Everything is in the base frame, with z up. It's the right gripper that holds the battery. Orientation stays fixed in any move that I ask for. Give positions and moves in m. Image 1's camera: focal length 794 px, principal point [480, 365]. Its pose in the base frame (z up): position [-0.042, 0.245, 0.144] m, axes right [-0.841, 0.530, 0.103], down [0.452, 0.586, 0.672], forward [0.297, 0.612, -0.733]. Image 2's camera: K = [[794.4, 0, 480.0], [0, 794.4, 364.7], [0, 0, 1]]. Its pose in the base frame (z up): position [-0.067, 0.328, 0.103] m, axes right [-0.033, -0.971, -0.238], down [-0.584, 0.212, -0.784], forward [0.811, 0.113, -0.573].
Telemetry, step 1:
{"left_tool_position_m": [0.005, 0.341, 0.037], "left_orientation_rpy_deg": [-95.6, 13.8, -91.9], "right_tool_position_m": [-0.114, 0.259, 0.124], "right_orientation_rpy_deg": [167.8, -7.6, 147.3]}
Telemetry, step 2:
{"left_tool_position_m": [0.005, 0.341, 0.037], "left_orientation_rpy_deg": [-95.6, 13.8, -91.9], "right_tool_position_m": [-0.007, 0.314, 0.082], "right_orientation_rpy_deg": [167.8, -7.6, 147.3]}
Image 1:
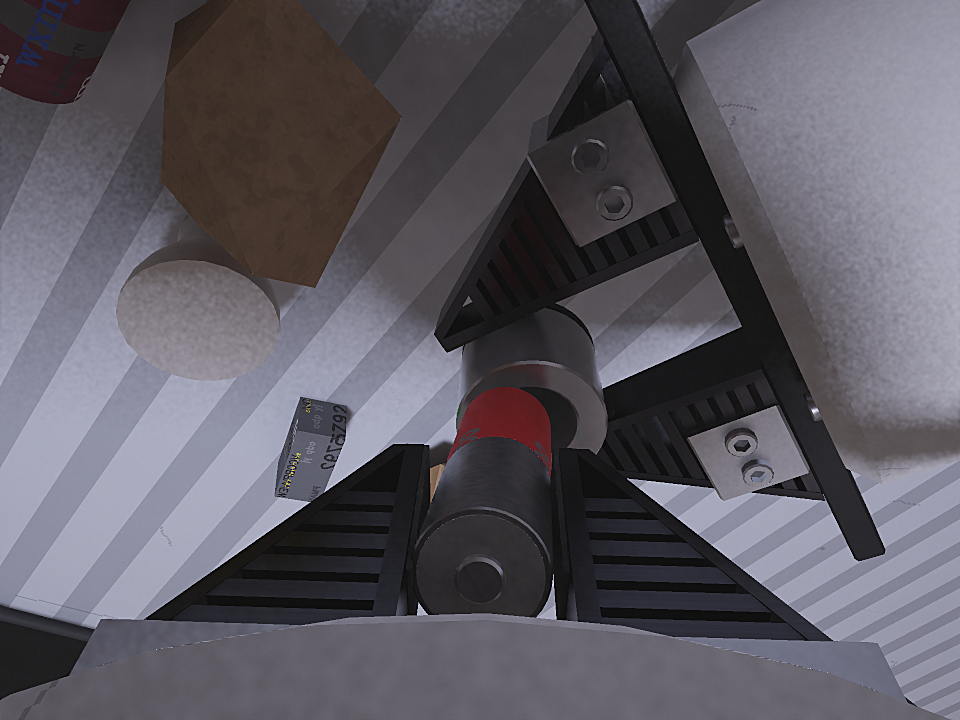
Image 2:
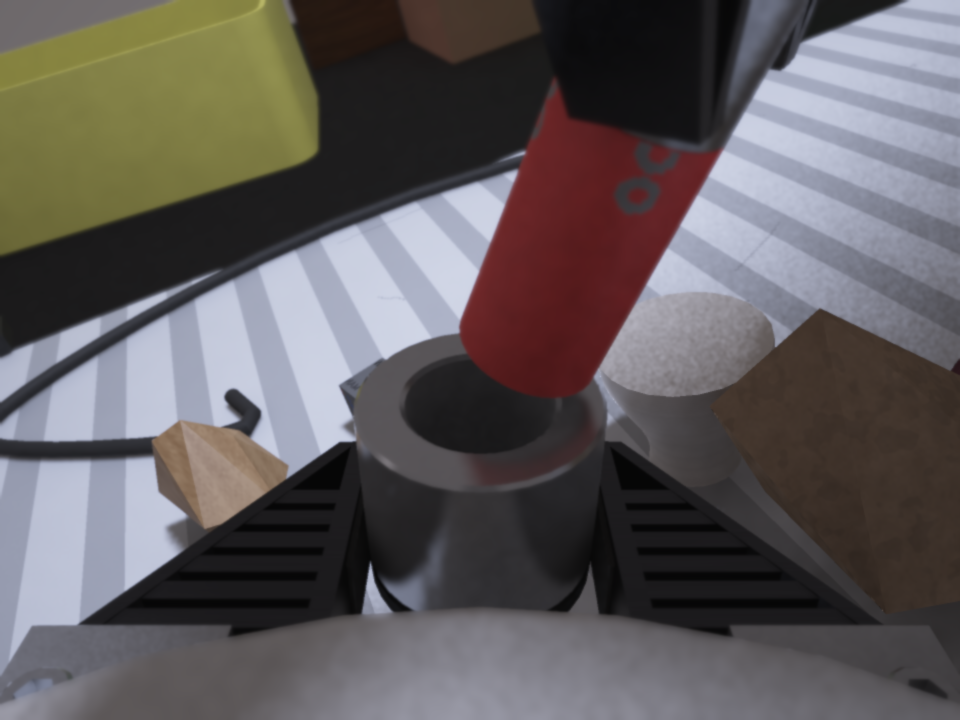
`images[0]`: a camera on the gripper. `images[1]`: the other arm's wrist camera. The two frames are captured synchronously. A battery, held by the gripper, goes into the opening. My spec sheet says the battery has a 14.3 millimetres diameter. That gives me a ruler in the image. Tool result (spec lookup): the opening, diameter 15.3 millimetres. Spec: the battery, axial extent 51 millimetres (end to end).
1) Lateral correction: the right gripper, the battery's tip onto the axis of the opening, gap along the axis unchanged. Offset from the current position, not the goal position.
[-0.002, 0.005, 0.001]

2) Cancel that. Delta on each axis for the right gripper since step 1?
[0.107, 0.055, -0.042]

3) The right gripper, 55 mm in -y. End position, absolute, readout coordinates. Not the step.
[-0.007, 0.259, 0.082]
